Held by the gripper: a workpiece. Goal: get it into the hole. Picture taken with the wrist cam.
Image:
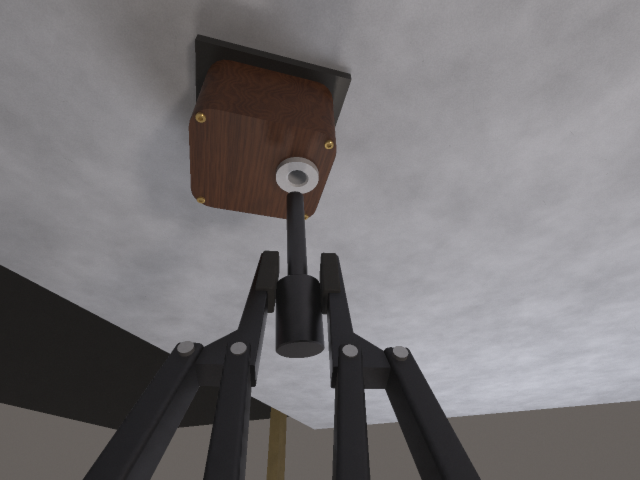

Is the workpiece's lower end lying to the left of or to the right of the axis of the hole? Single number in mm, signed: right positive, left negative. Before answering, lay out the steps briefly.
Tip at [294, 196], hole at [297, 178]
Gap along the axis ≈ 12.8 mm
Pushed straight in, it lands at [295, 178]
Its miss has a component of 1.7 px left
Scale that way ≈ 1.91 px/mm
Offset = 1.7 / 1.91 = 0.9 mm
Answer: -0.9
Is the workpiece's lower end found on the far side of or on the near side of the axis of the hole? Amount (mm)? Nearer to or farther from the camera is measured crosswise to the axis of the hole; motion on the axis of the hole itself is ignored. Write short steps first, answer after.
Tip at [294, 196], hole at [297, 178]
Gap along the axis ≈ 12.8 mm
Pushed straight in, it lands at [295, 178]
Its miss has a component of 0.2 px to the far side
Scale that way ≈ 1.44 px/mm
Offset = 0.2 / 1.44 = 0.1 mm
Answer: Far side, 0.1 mm
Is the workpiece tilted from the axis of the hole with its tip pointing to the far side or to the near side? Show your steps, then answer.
Tip at [294, 196]
50 mm back along its center line: [297, 283]
If it were straight, that would be at [291, 281]
The difference has a component of 1.8 px to the far side
At about 1.26 px/mm, that's 1.8 / 1.26 = 1.4 mm
Its tail end leans asin(1.4 / 50) = 2° that way, so its tip points to the near side
Answer: Near side
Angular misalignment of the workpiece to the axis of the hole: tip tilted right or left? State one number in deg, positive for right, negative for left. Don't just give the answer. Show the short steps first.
Tip at [294, 196]
50 mm back along its center line: [297, 283]
If it were straight, that would be at [291, 281]
The difference has a component of 6.3 px right
At about 2.4 px/mm, that's 6.3 / 2.4 = 2.6 mm
Its tail end leans asin(2.6 / 50) = 3° that way, so its tip points left
Answer: -3
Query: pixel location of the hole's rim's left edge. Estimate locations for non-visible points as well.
[287, 178]
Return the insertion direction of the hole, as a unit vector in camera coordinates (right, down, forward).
[-0.02, -0.79, 0.62]
